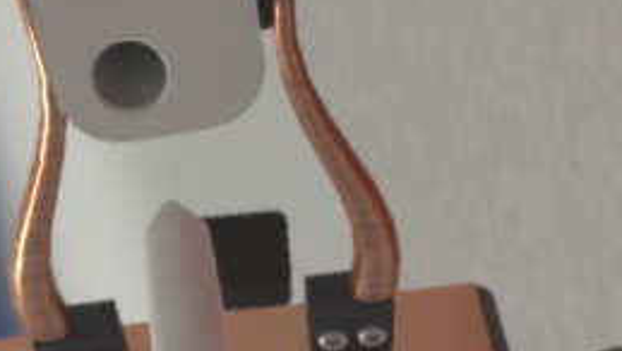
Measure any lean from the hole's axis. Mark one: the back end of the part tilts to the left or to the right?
right

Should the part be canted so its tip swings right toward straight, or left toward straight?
Right

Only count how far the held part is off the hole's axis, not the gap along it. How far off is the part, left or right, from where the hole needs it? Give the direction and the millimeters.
6 mm right

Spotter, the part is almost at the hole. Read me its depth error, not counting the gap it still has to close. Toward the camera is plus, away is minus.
-9 mm

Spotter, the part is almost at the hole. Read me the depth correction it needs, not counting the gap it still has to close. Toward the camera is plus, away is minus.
+9 mm

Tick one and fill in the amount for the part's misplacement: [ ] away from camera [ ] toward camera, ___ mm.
Away from camera, 9 mm
